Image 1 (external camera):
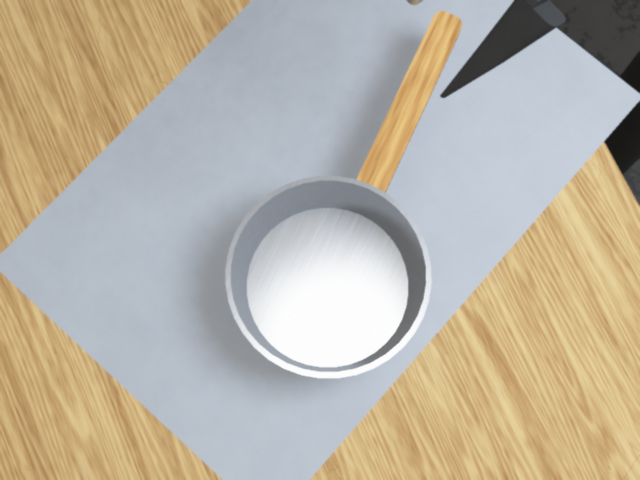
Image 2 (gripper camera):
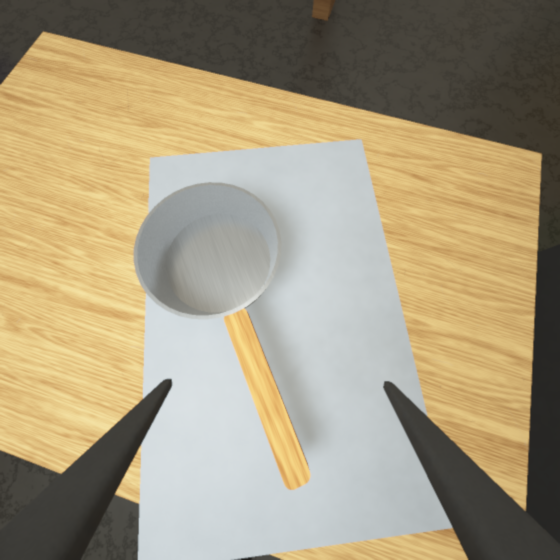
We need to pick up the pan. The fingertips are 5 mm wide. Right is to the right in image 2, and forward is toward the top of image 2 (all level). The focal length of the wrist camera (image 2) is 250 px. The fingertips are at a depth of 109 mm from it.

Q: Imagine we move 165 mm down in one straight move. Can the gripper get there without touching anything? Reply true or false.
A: false

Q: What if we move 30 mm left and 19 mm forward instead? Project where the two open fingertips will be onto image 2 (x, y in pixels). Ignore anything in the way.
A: [111, 337] and [314, 340]

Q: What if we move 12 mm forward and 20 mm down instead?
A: [190, 351] and [365, 353]

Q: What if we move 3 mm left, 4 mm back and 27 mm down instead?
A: [187, 383] and [359, 385]
